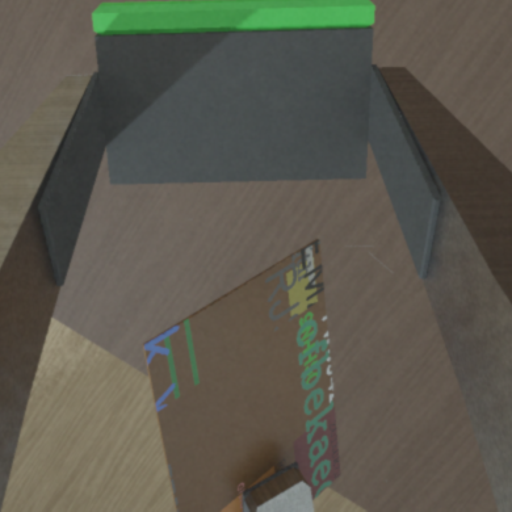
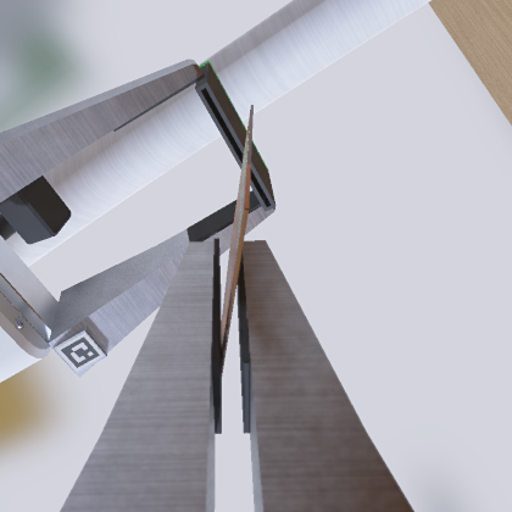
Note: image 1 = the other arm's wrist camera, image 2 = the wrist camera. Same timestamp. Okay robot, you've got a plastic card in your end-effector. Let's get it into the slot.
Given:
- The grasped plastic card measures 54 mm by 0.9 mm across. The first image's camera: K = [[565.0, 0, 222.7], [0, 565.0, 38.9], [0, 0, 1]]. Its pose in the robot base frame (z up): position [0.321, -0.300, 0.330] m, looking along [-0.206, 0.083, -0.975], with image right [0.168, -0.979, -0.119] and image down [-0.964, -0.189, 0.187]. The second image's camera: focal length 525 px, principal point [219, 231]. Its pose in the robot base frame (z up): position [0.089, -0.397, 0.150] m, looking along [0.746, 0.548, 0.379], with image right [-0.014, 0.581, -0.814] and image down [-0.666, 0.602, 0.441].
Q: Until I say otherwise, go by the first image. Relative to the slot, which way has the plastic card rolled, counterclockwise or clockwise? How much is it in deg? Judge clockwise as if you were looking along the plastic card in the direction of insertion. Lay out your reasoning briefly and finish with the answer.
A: Across its tip, its midline runs from [148, 341] to [314, 240]
Matched to the slot, that would run from [137, 296] to [343, 276]
So it's rolled about 36° clockwise
Final answer: clockwise, 36°
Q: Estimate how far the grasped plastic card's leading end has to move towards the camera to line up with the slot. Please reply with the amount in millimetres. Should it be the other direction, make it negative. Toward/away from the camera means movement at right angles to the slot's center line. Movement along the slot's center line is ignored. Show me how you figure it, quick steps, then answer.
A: The first image: tip at [239, 286], slot at [237, 175]
The second image: tip at [240, 183], slot at [237, 151]
Let g be the gap along the axis, d the offset away from the first image's camera, and s the offset to the right in the first image
s ≈ -0.2 mm
In the first image it looks 26.6 mm out along the axis: 0.86 g - 0.51 d = 26.6
In the second image it looks -0.1 mm across the axis (right is positive): 0.92 d - 0.39 s = -0.1
Solving: g = 30.8 mm, d = -0.2 mm
Final answer: -0.2
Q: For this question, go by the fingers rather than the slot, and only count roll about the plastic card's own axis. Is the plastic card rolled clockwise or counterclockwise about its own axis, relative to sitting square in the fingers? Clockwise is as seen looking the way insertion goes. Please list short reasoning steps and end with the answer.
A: Across its tip, its midline runs from [148, 341] to [314, 240]
Square in the fingers, that would run from [141, 330] to [324, 247]
So it's rolled about 9° clockwise
Final answer: clockwise
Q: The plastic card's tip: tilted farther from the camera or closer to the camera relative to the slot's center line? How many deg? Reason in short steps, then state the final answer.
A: Tip at [239, 286]
50 mm back along its center line: [260, 440]
If it were straight, that would be at [243, 436]
The difference has a component of 4.9 px closer to the camera
At about 3.56 px/mm, that's 4.9 / 3.56 = 1.4 mm
Its tail end leans asin(1.4 / 50) = 2° that way, so its tip points farther from the camera
Final answer: farther, 2°
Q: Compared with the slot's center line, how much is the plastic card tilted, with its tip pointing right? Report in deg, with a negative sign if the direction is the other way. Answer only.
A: -5
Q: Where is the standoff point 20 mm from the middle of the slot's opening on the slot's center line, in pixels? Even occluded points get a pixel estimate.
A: [239, 248]
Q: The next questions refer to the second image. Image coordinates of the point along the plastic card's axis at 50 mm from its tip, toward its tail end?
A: [234, 250]
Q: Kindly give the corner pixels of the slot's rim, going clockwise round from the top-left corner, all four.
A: [200, 91], [205, 88], [271, 204], [266, 207]
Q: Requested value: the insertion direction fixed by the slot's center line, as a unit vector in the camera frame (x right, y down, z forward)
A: [0.00, -0.49, 0.87]
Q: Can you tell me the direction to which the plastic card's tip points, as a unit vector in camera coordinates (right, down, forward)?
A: [0.07, -0.43, 0.90]
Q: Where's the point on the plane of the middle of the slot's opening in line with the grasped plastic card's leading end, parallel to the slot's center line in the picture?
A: [237, 151]
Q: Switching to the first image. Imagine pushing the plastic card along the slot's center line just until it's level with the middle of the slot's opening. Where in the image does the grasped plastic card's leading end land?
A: [236, 176]
